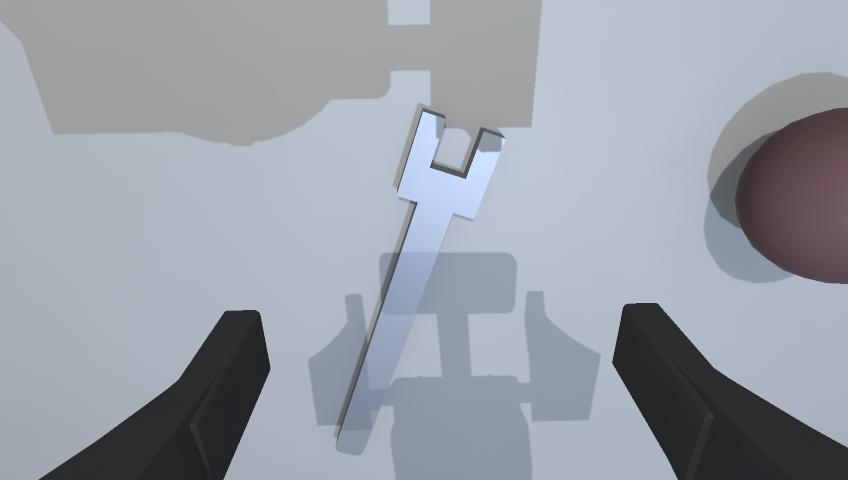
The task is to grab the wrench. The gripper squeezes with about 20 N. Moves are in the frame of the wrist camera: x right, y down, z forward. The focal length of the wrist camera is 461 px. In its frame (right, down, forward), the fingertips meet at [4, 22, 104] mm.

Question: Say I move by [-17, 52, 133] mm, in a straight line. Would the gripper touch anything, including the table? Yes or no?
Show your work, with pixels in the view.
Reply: Path of the gripper's tip: [441, 337] to [399, 383]
Height above the table: 122 mm to 23 mm
Nothing is in the way.
Answer: No

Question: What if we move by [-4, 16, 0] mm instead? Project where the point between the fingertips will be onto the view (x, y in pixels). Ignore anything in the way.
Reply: [424, 409]

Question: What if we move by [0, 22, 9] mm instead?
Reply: [440, 420]

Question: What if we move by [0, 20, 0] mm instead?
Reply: [441, 424]

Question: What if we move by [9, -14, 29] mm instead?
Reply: [469, 267]
